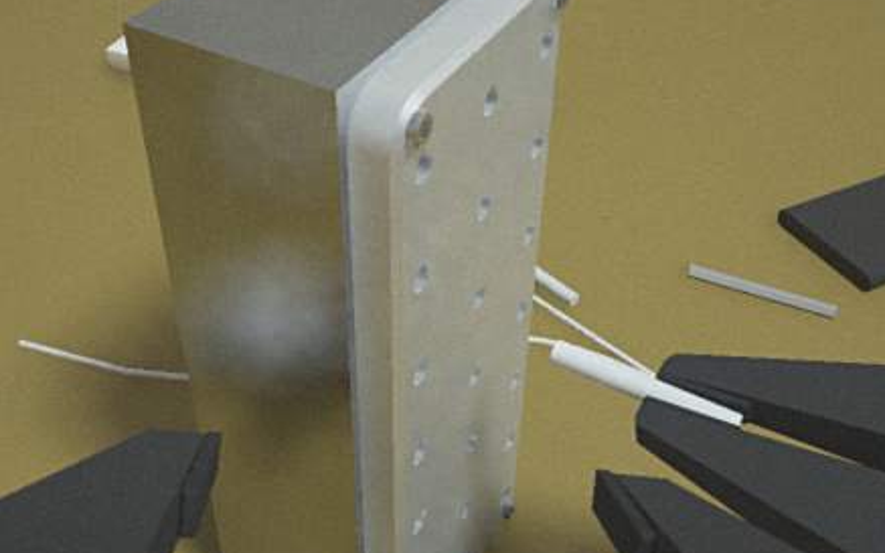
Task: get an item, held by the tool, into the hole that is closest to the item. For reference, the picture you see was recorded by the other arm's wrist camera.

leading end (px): [555, 351]
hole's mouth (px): [479, 296]
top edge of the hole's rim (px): [484, 284]
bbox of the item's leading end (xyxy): [550, 339, 560, 363]
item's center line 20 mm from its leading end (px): [645, 389]
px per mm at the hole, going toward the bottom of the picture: 4.5
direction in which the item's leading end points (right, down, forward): [-0.84, -0.30, 0.46]
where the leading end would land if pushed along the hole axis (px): [473, 317]

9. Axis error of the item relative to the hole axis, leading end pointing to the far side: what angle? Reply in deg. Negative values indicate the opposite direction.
0.0
